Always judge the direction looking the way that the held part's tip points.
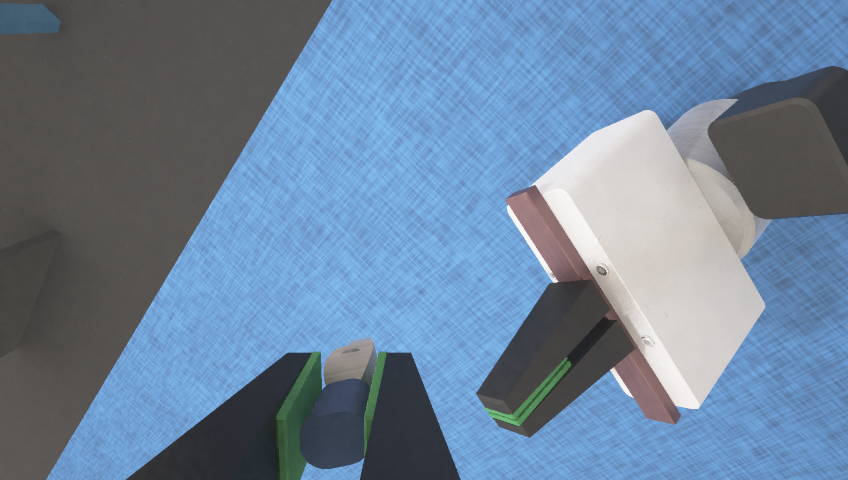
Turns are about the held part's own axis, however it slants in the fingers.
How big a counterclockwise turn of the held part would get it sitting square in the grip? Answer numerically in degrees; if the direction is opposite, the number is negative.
-13
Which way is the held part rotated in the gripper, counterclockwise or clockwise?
counterclockwise
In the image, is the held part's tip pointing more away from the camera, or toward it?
away
